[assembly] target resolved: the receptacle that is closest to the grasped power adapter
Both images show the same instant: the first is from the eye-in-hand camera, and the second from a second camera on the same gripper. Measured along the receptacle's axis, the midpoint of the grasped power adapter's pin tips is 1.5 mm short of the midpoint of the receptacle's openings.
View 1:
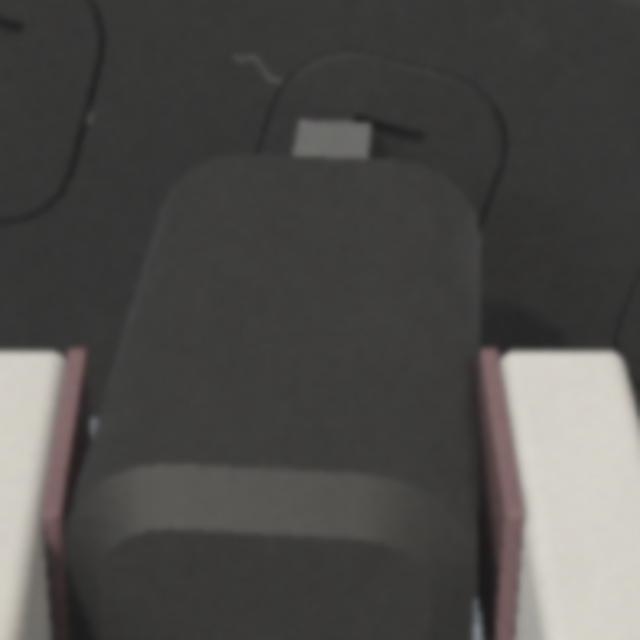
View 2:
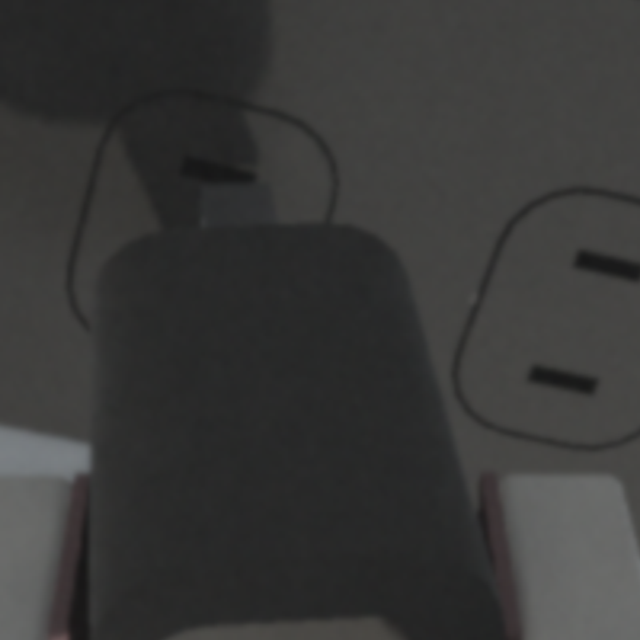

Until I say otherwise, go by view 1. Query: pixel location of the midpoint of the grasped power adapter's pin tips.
(334, 191)
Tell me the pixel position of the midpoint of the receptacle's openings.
(368, 193)
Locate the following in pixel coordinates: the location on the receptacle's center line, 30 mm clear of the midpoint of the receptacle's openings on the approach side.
(366, 375)
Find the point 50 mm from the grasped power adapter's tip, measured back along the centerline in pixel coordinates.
(286, 525)
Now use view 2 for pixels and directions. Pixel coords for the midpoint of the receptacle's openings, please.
(200, 235)
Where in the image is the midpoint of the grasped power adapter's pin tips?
(235, 252)
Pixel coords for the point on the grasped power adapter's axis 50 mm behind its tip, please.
(282, 601)
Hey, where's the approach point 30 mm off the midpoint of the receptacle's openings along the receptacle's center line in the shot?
(202, 414)
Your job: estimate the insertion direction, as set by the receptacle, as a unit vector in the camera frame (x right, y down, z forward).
[-0.04, -0.51, 0.86]
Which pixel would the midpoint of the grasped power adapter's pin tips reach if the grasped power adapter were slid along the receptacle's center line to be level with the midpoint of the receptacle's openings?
(235, 244)
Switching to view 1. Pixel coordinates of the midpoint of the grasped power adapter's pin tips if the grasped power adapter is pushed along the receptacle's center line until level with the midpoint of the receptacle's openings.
(334, 183)
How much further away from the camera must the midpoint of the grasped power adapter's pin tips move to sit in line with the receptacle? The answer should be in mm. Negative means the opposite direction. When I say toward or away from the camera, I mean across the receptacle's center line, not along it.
+1
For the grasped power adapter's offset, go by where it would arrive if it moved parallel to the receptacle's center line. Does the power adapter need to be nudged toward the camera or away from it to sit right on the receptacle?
Away from it
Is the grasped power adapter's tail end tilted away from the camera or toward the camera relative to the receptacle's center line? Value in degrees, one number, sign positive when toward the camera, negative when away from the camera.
+1
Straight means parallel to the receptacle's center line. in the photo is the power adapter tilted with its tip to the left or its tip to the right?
right
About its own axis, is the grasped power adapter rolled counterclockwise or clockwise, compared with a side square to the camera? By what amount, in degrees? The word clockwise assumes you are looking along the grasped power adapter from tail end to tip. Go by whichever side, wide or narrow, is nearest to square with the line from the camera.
Counterclockwise, 7 deg
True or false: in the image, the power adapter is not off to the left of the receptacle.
False
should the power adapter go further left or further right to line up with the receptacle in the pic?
further right
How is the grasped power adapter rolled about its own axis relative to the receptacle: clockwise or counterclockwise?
Counterclockwise
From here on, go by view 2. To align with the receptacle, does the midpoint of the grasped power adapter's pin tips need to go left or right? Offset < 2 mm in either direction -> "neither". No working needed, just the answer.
Left
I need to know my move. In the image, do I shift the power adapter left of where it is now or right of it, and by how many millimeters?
Left of it, 3 mm
